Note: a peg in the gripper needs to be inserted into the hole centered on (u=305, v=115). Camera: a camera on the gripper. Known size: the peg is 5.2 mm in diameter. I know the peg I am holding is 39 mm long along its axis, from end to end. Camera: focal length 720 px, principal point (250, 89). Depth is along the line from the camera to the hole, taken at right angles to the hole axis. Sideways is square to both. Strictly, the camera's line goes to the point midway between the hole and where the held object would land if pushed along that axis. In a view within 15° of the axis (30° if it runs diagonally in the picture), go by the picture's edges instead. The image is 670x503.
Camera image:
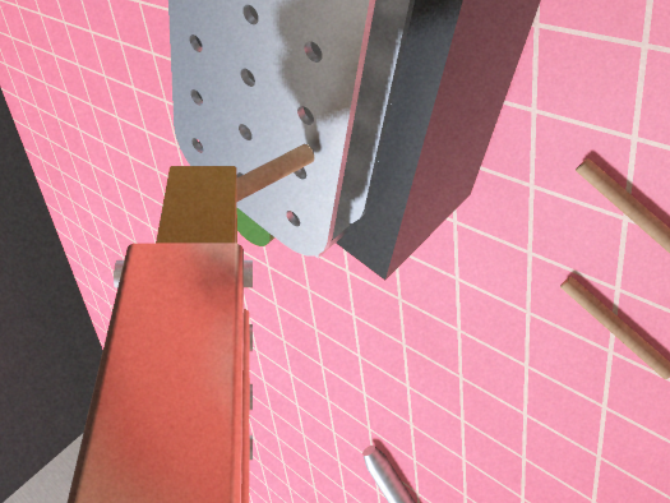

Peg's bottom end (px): (309, 152)
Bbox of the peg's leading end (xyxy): [302, 143, 315, 161]
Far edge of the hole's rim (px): (300, 119)
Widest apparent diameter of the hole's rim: 22 px
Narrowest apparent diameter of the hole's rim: 13 px
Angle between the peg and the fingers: 56°
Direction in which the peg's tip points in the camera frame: [0.82, -0.37, 0.43]
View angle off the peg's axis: 63°
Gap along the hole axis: 1.8 mm
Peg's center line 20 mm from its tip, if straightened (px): (254, 194)

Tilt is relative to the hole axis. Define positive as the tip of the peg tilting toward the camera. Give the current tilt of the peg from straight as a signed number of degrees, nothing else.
7

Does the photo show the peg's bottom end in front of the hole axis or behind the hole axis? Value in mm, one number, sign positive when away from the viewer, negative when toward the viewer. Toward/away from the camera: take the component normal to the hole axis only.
5.8

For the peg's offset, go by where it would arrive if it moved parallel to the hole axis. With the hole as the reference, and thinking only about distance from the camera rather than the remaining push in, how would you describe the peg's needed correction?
Closer to the camera

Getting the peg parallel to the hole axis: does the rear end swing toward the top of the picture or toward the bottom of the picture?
Down

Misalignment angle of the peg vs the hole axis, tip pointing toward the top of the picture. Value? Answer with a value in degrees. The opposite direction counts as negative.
-9
